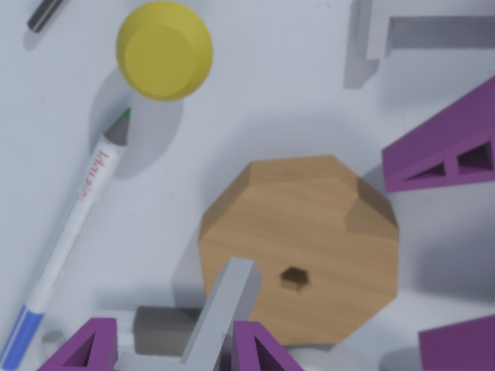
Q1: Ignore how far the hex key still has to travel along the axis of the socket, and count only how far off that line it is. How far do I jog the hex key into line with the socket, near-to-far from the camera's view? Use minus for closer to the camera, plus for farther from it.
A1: +37 mm
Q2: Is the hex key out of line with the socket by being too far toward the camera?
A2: Yes
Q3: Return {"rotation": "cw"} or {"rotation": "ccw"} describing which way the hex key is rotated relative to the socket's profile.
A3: {"rotation": "ccw"}
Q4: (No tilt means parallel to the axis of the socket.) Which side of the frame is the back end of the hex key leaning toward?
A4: Left
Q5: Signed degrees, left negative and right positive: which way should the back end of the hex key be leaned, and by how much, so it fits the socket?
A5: +9.5°
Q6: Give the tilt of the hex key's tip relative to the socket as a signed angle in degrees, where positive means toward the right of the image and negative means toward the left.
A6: +9.5°
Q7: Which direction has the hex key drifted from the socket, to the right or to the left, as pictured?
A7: It has drifted to the left.
